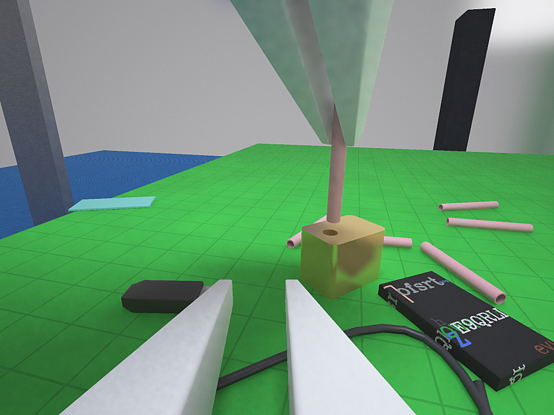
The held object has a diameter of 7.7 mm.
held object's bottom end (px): x=333, y=219
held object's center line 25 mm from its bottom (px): x=336, y=178
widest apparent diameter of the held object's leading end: 14 px
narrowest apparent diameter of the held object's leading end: 7 px
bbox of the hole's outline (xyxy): [322, 229, 338, 235]
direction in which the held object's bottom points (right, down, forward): [0.02, 0.89, 0.46]
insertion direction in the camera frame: [-0.01, 0.95, 0.32]
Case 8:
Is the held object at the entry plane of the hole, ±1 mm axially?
no
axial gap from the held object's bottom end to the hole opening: 7.6 mm
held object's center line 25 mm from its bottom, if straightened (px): x=336, y=176
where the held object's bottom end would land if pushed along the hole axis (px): x=332, y=232
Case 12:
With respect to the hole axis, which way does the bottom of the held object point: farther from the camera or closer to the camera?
farther
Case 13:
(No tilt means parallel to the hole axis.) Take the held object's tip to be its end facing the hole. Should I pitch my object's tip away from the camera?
No.
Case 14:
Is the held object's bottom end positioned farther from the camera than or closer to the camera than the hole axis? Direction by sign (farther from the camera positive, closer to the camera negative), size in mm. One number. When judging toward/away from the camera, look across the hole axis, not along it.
0.6
